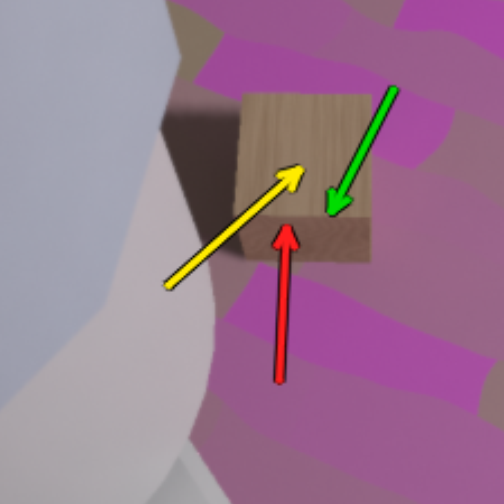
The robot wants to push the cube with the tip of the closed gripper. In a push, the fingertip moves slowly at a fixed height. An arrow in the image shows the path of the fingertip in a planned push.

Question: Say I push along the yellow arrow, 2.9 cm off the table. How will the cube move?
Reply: It slides along with almost no turn.
